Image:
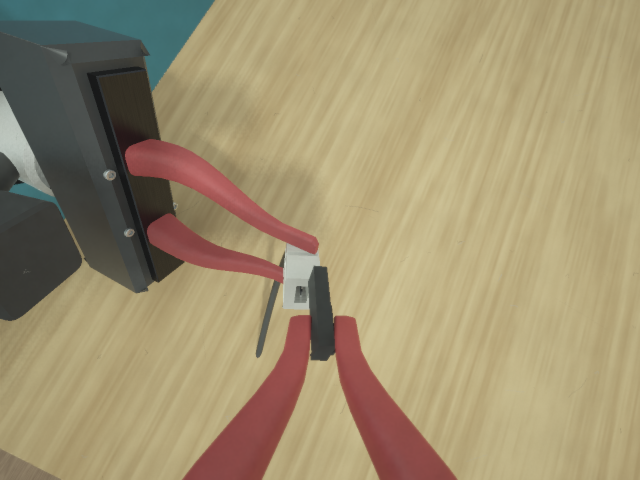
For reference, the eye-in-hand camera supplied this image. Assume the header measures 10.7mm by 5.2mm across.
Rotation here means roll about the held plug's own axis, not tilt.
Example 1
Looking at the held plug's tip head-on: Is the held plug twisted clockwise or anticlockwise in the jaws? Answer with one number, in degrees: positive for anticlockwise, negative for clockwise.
+13

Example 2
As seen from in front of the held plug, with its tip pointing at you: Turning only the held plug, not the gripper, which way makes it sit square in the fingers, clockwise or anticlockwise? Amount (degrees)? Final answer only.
13° clockwise
